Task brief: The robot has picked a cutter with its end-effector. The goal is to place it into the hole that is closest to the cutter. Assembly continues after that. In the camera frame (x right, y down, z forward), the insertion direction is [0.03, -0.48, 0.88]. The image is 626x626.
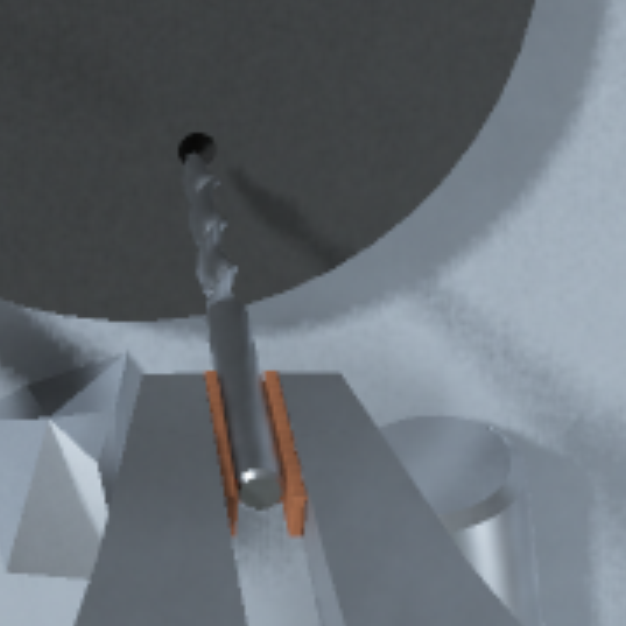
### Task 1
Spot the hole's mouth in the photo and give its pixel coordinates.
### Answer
[197, 150]
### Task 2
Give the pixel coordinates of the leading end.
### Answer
[198, 167]
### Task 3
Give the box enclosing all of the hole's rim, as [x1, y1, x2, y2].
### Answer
[178, 132, 216, 167]
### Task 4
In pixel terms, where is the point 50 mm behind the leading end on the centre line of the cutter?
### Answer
[237, 373]
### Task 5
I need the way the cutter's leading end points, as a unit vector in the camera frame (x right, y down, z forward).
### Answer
[0.03, -0.48, 0.88]
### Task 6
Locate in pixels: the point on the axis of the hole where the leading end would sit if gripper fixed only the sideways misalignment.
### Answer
[202, 175]
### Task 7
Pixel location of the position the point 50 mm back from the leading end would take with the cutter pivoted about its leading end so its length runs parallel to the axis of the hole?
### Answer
[237, 373]
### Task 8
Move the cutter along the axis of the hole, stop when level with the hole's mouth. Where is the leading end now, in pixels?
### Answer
[193, 142]
